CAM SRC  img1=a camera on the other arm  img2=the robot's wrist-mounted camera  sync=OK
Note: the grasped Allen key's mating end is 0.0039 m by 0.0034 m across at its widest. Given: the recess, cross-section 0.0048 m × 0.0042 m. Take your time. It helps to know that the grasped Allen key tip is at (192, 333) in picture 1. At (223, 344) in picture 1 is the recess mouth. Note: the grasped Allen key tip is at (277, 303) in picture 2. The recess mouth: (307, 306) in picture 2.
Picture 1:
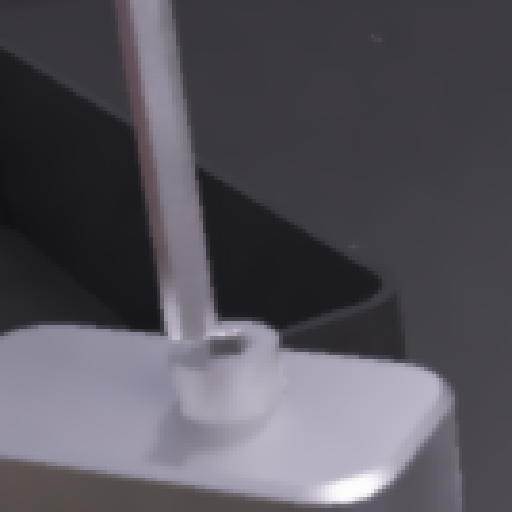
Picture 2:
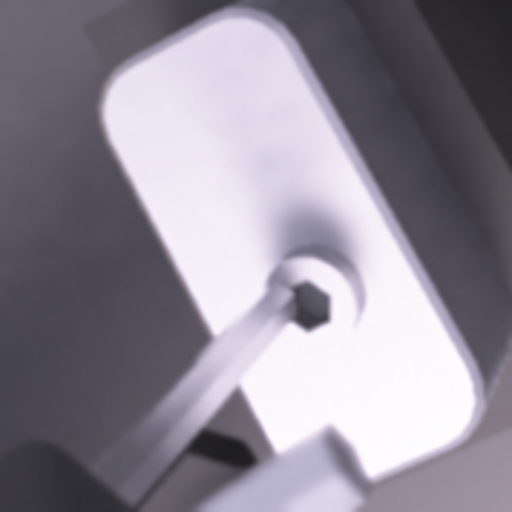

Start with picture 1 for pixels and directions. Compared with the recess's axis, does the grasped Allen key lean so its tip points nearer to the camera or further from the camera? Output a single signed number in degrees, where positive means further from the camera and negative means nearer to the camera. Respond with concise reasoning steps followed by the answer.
Tip at (192, 333)
20 mm back along its center line: (155, 85)
If it were straight, that would be at (153, 87)
The difference has a component of 1.0 px further from the camera
At about 3.93 px/mm, that's 1.0 / 3.93 = 0.3 mm
Its rear end leans asin(0.3 / 20) = 1° that way, so its tip points nearer to the camera
Final answer: -1

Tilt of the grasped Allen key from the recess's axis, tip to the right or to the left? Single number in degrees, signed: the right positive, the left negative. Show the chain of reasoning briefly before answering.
Tip at (192, 333)
20 mm back along its center line: (155, 85)
If it were straight, that would be at (153, 87)
The difference has a component of 1.8 px to the right
At about 13.79 px/mm, that's 1.8 / 13.79 = 0.1 mm
Its rear end leans asin(0.1 / 20) = 0° that way
Final answer: 0

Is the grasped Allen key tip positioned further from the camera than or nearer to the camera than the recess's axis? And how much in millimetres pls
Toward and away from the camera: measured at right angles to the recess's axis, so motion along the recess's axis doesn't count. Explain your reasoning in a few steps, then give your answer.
Picture 1: tip at (192, 333), recess at (223, 344)
Picture 2: tip at (277, 303), recess at (307, 306)
Let g be the gap along the axis, d the offset away from picture 1's camera, and s the offset to the right in picture 1
s ≈ -2.3 mm
In picture 1 it looks 1.2 mm out along the axis: 0.9 g + 0.43 d = 1.2
In picture 2 it looks 1.6 mm out along the axis: 0.36 g - 0.92 d - 0.18 s = 1.6
Solving: g = 1.6 mm, d = -0.6 mm
Final answer: 0.6 mm nearer

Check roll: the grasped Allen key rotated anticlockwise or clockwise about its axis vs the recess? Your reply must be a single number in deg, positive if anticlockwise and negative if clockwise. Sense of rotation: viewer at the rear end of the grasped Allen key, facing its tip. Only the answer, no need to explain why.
6
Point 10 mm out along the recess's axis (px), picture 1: (206, 228)
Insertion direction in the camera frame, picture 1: [0.08, 0.88, 0.47]
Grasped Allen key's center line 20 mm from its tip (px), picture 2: (219, 368)
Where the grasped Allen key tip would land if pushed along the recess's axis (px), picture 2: (282, 298)
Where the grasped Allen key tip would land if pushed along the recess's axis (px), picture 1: (195, 352)

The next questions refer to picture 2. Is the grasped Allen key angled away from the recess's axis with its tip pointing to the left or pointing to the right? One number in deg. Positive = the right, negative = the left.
-1
